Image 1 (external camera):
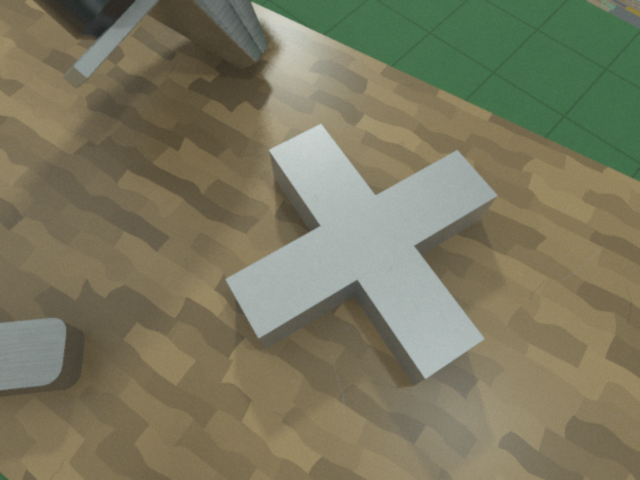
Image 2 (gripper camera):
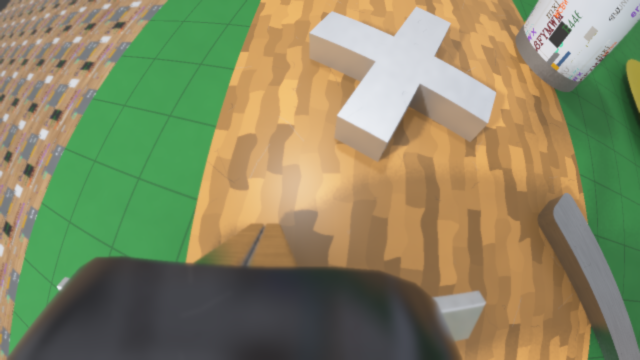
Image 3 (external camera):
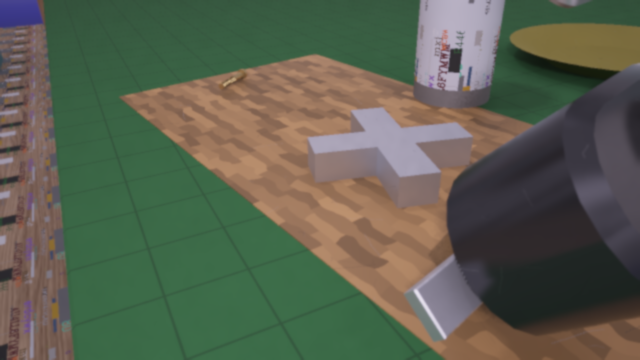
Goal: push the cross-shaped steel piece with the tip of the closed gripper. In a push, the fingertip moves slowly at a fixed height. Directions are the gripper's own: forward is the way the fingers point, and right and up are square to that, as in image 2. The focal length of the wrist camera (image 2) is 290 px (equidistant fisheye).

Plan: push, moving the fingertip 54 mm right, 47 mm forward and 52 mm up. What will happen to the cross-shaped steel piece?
It slides along with almost no turn.

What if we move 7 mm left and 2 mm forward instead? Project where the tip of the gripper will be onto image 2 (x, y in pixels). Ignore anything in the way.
(249, 233)
